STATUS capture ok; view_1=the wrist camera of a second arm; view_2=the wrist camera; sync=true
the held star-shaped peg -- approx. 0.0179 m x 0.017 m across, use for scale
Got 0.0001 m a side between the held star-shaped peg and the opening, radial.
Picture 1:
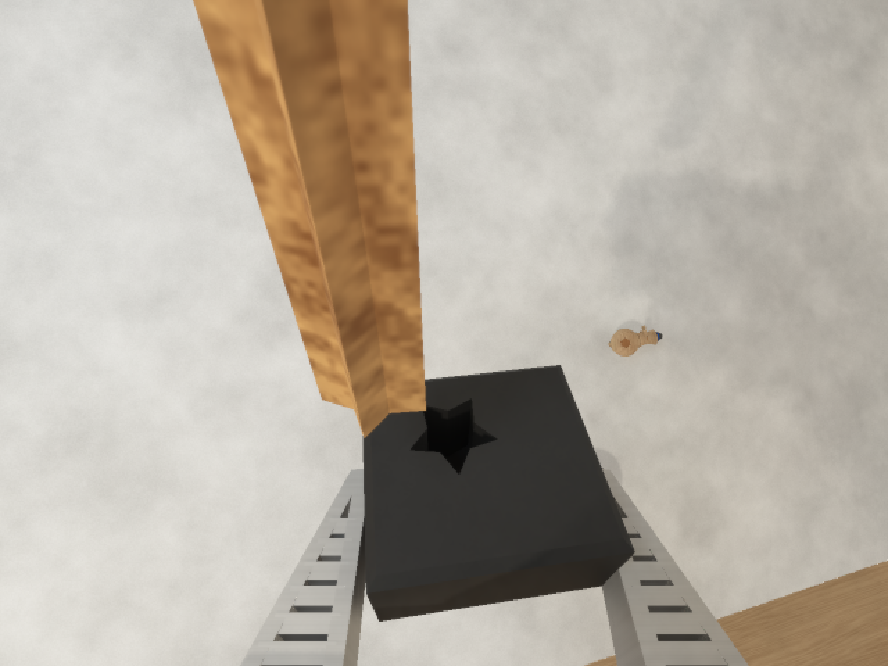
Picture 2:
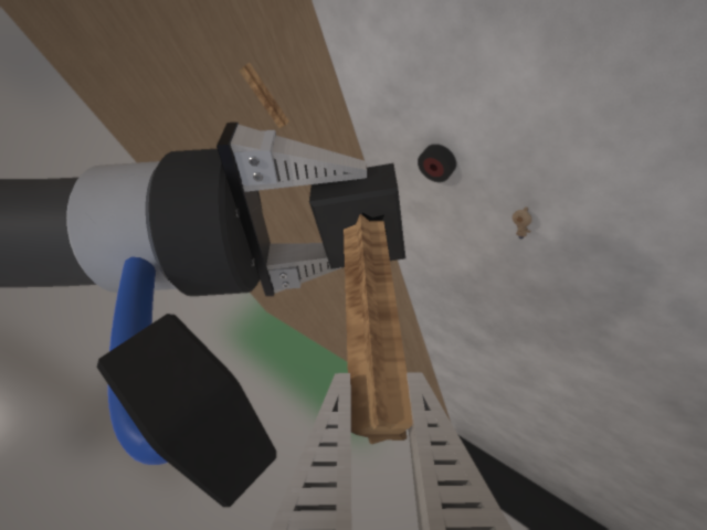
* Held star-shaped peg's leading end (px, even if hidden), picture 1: [377, 394]
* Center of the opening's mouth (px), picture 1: [451, 432]
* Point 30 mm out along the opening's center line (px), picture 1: [455, 335]
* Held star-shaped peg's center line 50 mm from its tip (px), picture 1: [324, 80]
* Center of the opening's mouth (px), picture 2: [370, 225]
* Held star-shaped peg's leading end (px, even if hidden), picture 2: [364, 229]
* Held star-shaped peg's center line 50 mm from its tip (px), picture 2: [373, 320]
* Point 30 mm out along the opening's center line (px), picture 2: [374, 268]
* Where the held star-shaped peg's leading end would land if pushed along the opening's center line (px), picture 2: [363, 204]
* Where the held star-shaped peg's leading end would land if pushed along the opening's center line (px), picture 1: [386, 446]

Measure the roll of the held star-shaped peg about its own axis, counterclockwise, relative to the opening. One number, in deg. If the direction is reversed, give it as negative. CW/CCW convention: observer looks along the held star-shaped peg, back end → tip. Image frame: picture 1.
-15

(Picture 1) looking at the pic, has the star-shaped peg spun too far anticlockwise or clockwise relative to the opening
clockwise

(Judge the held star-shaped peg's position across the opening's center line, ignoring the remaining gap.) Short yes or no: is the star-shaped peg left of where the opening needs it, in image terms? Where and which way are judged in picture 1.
Yes

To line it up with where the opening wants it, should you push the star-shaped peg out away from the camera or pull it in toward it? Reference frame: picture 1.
Push out

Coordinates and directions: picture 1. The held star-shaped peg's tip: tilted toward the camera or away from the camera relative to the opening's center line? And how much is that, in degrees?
Toward, 1°

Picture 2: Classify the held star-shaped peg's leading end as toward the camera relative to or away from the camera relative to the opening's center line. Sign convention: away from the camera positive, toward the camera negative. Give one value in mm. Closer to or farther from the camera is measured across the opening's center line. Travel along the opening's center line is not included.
-13

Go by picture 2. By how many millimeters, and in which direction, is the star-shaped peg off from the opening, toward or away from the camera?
13 mm toward the camera
